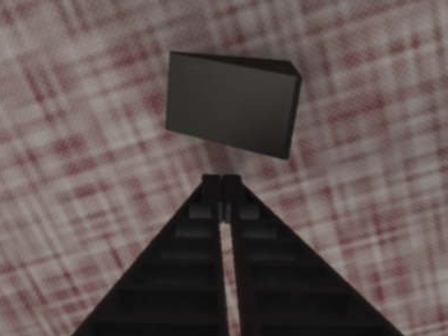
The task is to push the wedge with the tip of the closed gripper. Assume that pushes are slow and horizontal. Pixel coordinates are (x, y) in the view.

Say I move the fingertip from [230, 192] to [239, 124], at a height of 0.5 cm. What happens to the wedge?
It slides along with almost no turn.

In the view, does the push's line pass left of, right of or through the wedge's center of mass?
Through it

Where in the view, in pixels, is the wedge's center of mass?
[242, 102]

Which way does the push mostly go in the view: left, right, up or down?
up
